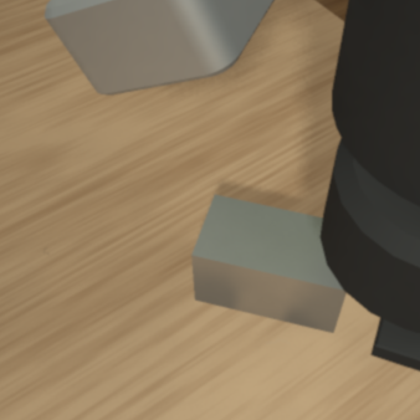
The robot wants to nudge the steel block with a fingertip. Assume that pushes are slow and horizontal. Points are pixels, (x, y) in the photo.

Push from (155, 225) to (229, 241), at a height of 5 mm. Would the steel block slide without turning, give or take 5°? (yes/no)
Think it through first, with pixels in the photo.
In the photo, it goes mostly right.
The center of mass is at (274, 264). Projected to the push's height, it's at (272, 279).
The push's line passes above the center of mass.
Pushing right, above the center of mass, turns it clockwise.
Answer: no
